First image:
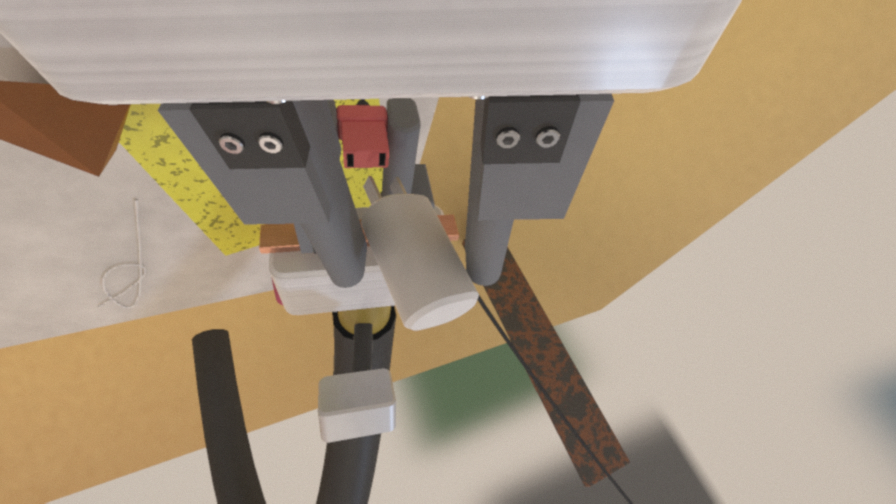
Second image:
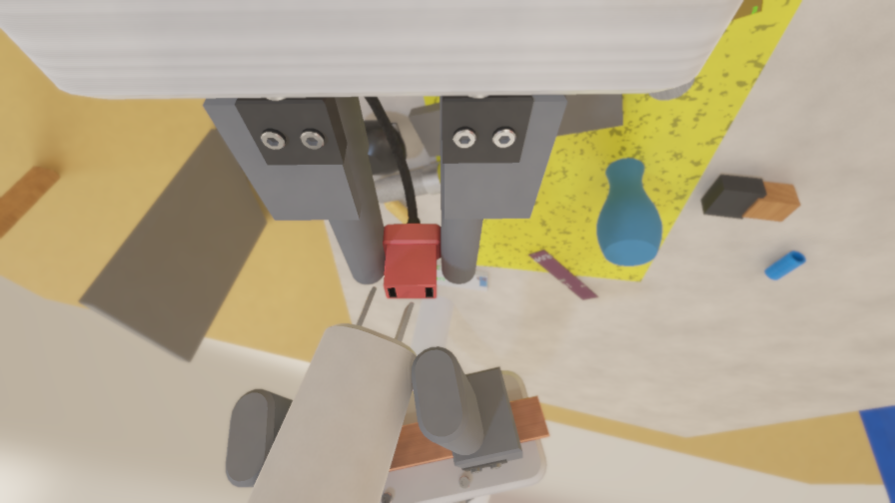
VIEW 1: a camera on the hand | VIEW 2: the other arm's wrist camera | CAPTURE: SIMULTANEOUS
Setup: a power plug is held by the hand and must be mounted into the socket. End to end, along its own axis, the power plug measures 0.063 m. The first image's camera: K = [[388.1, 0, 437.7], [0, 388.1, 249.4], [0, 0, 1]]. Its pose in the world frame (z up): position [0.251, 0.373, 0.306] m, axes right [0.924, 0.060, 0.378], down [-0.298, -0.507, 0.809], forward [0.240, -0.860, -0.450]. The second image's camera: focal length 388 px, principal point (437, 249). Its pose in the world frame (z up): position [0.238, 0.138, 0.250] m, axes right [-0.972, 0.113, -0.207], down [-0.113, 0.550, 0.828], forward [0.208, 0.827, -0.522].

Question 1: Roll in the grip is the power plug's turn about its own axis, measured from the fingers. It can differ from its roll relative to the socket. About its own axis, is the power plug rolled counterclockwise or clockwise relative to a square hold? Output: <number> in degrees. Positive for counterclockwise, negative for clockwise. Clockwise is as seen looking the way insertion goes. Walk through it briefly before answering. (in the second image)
Across its tip, its midline runs from (371, 289) to (411, 305)
Square in the fingers, that would run from (371, 294) to (412, 300)
So it's rolled about 33° clockwise
Answer: -33
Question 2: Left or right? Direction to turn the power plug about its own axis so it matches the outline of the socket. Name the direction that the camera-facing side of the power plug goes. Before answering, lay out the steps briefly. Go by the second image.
Across its tip, its midline runs from (371, 289) to (411, 305)
Matched to the socket, that would run from (370, 292) to (412, 302)
So it's rolled about 22° right
Answer: left
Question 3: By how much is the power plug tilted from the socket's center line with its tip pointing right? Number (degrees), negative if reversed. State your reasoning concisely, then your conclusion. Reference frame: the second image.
Tip at (391, 297)
50 mm back along its center line: (327, 471)
If it were straight, that would be at (378, 479)
The difference has a component of 52.3 px left
At about 4.08 px/mm, that's 52.3 / 4.08 = 12.8 mm
Its tail end leans asin(12.8 / 50) = 15° that way, so its tip points right
Answer: 15
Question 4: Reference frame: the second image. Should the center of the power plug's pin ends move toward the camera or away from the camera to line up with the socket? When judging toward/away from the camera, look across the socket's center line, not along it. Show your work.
The second image: tip at (391, 297), socket at (410, 292)
The first image: tip at (380, 180), socket at (366, 159)
Let g be the gap along the axis, d the offset away from the second image's camera, and s the offset to the right in the second image
s ≈ -6.2 mm
In the second image it looks 1.7 mm out along the axis: 0.89 g + 0.46 d + 0.01 s = 1.7
In the first image it looks 8.8 mm out along the axis: 0.73 g - 0.67 d - 0.14 s = 8.8
Solving: g = 5.2 mm, d = -6.2 mm
Answer: away
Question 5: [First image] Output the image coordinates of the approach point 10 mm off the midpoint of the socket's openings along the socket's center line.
(368, 179)
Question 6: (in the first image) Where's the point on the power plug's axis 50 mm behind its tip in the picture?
(430, 283)
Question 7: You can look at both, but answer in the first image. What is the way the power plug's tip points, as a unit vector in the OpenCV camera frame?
[-0.42, -0.82, 0.40]
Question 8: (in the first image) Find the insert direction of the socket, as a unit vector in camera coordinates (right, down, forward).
[-0.18, -0.86, 0.49]
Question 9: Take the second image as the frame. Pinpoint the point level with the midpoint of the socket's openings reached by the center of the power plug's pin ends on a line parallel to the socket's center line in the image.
(392, 283)
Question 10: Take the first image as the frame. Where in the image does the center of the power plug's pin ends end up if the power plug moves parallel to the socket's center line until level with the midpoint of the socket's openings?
(379, 171)
